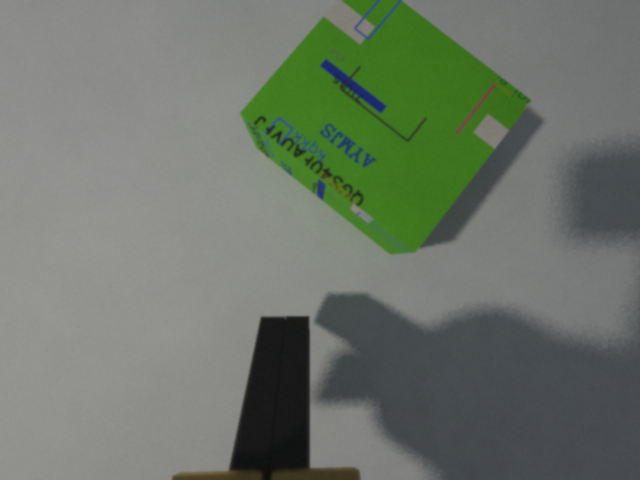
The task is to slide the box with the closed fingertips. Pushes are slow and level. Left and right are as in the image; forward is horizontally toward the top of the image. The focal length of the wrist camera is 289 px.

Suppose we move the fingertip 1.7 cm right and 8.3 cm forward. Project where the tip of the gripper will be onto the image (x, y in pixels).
[328, 121]

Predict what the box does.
It slides, and turns clockwise by about 20° (seen from above).
